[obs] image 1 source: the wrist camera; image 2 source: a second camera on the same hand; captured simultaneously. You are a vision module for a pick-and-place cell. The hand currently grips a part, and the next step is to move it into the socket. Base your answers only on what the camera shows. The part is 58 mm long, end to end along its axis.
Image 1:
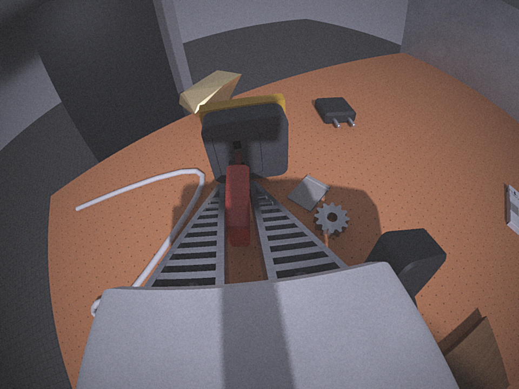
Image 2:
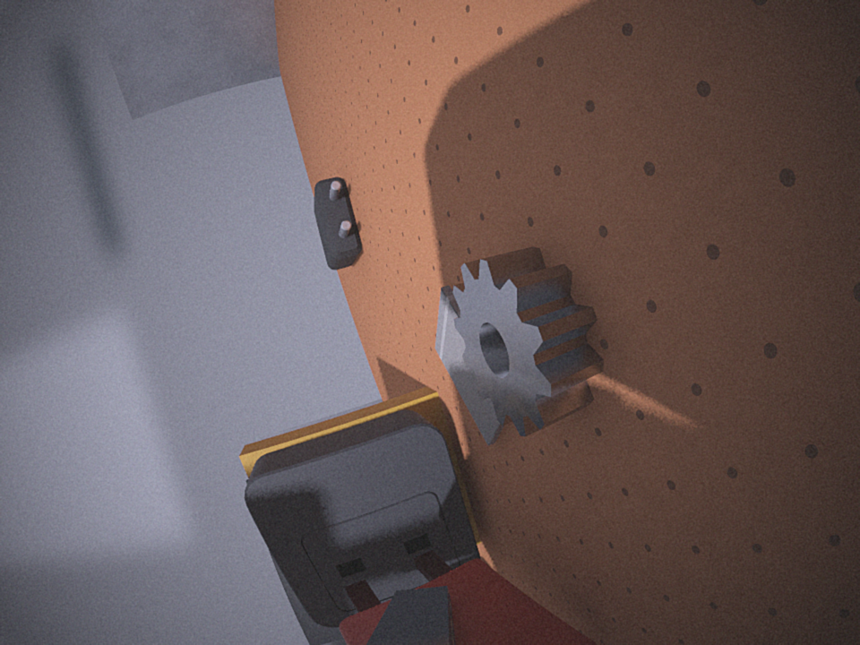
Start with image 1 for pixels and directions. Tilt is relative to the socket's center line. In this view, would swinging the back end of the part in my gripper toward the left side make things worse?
Yes

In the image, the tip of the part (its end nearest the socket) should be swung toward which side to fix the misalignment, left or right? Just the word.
left

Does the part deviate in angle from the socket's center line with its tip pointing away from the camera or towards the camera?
Towards

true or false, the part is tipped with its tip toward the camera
true

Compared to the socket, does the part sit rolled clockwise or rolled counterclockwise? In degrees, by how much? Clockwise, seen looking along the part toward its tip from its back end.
Clockwise, 5 degrees

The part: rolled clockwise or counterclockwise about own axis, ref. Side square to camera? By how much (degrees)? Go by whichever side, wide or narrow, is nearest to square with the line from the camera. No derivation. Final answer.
Counterclockwise, 3 degrees
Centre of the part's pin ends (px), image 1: (239, 162)
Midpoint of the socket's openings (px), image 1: (239, 156)
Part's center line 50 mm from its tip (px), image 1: (238, 226)
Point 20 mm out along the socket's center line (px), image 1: (241, 174)
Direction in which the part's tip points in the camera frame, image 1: [-0.03, -0.89, 0.46]
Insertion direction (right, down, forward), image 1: [-0.12, -0.77, 0.62]
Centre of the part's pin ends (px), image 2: (390, 572)
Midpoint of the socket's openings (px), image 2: (385, 557)
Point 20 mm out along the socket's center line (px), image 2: (400, 596)
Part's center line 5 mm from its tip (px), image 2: (398, 582)
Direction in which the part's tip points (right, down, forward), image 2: [-0.50, -0.04, 0.87]
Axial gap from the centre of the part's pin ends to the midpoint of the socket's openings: 8 mm
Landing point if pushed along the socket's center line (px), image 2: (385, 558)
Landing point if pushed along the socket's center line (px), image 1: (238, 156)
